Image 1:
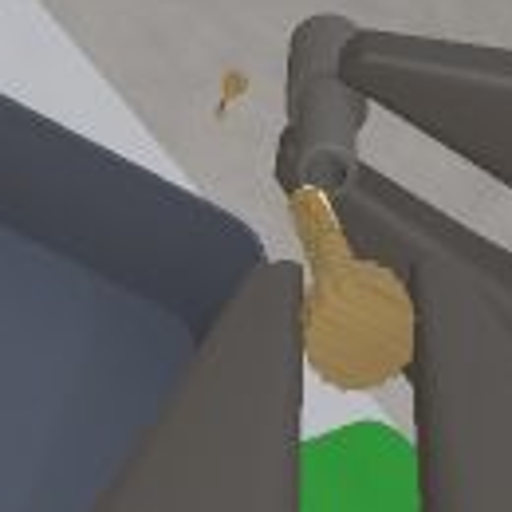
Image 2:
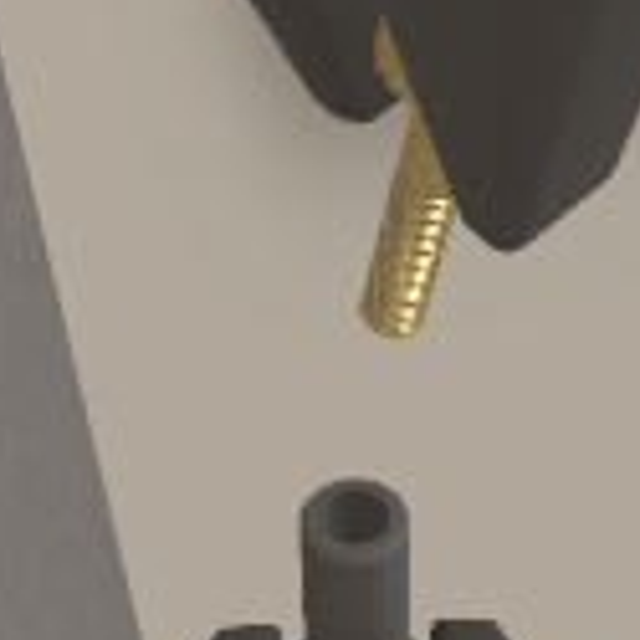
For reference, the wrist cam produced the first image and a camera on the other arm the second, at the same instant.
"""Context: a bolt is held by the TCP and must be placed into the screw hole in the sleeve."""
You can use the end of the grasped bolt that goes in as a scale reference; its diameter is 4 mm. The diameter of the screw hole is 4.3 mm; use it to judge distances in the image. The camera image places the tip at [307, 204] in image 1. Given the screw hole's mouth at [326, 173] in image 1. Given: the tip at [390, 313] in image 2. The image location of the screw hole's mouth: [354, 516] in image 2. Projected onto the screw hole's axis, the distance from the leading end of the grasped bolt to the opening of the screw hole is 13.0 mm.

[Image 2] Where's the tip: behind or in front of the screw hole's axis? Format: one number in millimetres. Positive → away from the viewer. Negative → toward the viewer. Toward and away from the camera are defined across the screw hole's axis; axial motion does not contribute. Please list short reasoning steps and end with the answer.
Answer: Image 2: tip at [390, 313], screw hole at [354, 516]
Image 1: tip at [307, 204], screw hole at [326, 173]
Let g be the gap along the axis, d the offset away from image 2's camera, and s the offset to the right in image 2
s ≈ 2.4 mm
In image 2 it looks 11.4 mm out along the axis: 0.66 g + 0.75 d - 0.01 s = 11.4
In image 1 it looks 2.9 mm out along the axis: 0.5 g - 0.49 d - 0.72 s = 2.9
Solving: g = 13.0 mm, d = 3.8 mm
Final answer: 3.8
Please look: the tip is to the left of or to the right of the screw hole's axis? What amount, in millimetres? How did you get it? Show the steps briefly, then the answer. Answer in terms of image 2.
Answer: Tip at [390, 313], screw hole at [354, 516]
Gap along the axis ≈ 13.0 mm
Pushed straight in, it lands at [392, 468]
Its miss has a component of 38.6 px to the right
Scale that way ≈ 16.07 px/mm
Offset = 38.6 / 16.07 = 2.4 mm
Final answer: 2.4 mm right
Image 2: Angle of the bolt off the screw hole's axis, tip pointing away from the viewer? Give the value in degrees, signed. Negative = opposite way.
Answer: 7
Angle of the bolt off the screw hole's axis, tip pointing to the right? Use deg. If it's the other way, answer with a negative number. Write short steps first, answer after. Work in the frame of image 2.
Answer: Tip at [390, 313]
10 mm back along its center line: [423, 197]
If it were straight, that would be at [389, 181]
The difference has a component of 33.2 px to the right
At about 17.62 px/mm, that's 33.2 / 17.62 = 1.9 mm
Its tail end leans asin(1.9 / 10) = 11° that way, so its tip points to the left
Final answer: -11
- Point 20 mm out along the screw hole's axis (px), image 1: [324, 284]
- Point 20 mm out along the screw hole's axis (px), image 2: [348, 267]
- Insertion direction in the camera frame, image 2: [0.02, 0.86, 0.51]
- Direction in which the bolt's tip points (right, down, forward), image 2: [-0.17, 0.78, 0.60]
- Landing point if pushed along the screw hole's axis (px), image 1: [310, 138]
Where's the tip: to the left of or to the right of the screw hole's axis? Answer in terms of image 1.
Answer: Left
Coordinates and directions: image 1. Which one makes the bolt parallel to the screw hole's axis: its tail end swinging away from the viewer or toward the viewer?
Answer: Away
